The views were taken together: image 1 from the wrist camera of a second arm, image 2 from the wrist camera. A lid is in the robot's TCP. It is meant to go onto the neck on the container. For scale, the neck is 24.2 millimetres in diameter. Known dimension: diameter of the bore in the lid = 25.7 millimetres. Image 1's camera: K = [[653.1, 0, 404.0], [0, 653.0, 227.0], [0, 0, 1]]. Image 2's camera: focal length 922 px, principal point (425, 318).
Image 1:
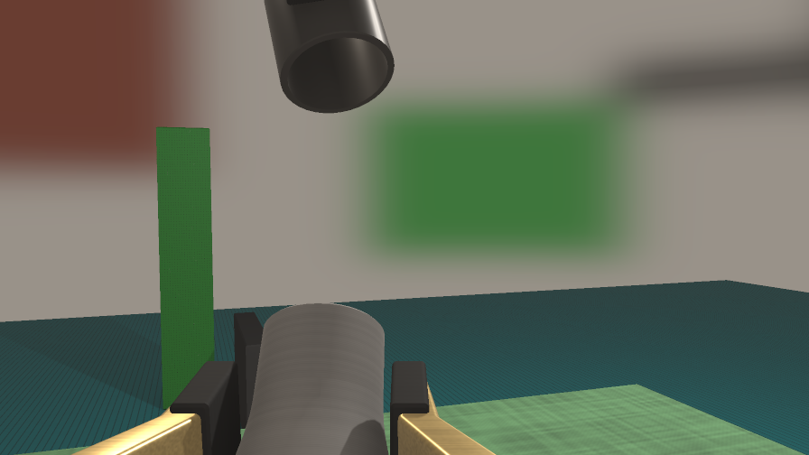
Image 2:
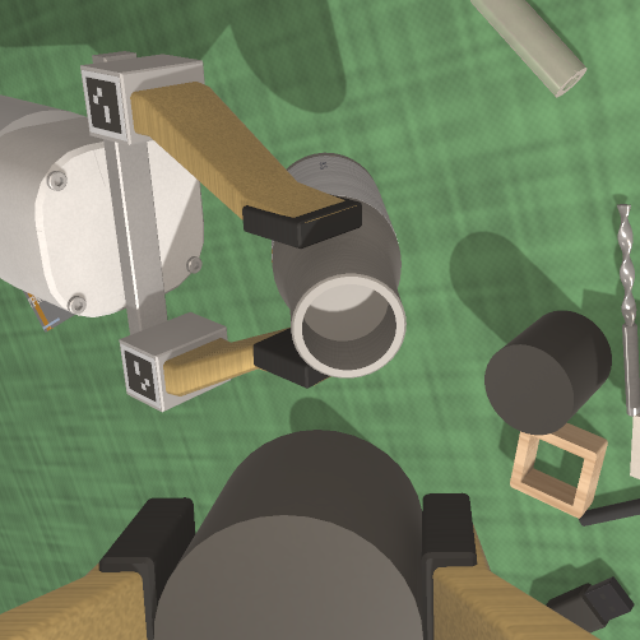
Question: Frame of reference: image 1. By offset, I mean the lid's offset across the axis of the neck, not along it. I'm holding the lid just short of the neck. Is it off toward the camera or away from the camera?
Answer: It's off toward the camera.

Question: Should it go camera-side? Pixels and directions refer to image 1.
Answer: No.

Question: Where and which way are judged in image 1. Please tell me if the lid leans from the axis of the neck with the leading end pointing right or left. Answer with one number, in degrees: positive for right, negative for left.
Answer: 15

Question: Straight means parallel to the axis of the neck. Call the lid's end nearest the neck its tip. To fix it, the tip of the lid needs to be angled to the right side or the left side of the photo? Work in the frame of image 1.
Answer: It needs to be angled to the left side.

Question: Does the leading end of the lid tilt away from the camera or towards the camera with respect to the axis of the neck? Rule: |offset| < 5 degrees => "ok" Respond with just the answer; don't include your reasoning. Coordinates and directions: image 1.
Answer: away
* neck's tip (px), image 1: (324, 332)
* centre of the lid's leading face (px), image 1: (338, 75)
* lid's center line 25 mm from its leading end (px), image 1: (320, 7)
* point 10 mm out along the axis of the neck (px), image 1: (328, 290)
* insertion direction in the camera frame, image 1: [0.00, 0.79, -0.61]
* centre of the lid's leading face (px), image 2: (320, 528)
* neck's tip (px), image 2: (349, 328)
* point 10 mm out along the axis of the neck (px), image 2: (353, 349)
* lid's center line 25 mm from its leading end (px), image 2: (295, 617)
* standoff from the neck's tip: 68.1 mm
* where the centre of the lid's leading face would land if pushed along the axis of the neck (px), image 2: (303, 327)
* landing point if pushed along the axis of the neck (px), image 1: (316, 308)
